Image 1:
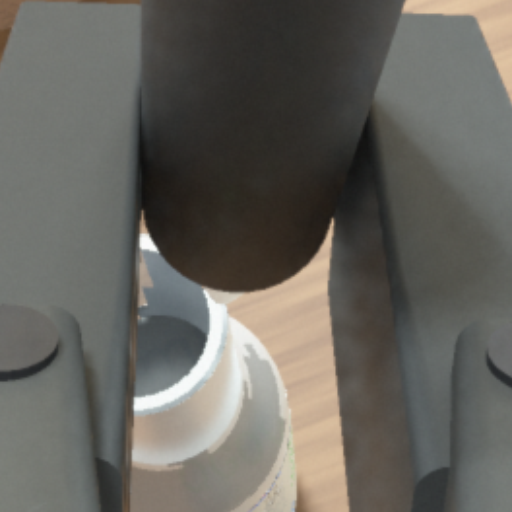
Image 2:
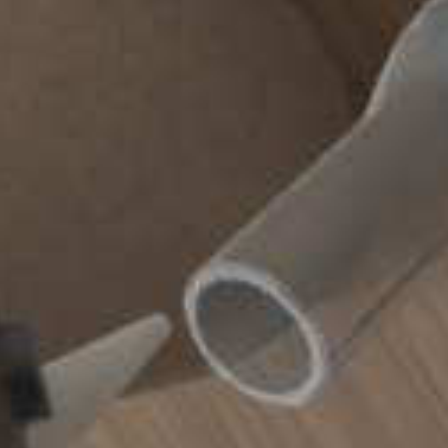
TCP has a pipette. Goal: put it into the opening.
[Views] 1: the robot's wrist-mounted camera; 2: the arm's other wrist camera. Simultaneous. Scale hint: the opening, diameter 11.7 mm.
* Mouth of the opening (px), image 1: (134, 322)
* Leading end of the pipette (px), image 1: (222, 291)
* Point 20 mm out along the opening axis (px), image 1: (105, 252)
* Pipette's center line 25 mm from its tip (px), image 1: (239, 189)
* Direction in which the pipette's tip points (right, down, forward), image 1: [-0.02, 0.25, 0.97]
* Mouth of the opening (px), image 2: (251, 337)
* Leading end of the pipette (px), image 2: (161, 324)
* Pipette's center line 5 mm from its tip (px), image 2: (120, 356)
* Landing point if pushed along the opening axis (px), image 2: (227, 264)
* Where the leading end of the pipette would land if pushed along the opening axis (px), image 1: (228, 319)
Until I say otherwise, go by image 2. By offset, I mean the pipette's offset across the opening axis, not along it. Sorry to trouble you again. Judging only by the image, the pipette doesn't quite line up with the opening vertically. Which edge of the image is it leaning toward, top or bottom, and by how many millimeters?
Top, 5.8 mm
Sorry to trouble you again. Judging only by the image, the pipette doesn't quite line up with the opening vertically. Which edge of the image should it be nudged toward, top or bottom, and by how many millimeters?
Bottom, 5.8 mm
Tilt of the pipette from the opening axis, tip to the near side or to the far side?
Far side
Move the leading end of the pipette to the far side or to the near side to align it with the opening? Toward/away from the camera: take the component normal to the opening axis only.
Far side
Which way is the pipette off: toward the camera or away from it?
Toward the camera, 4.3 mm.
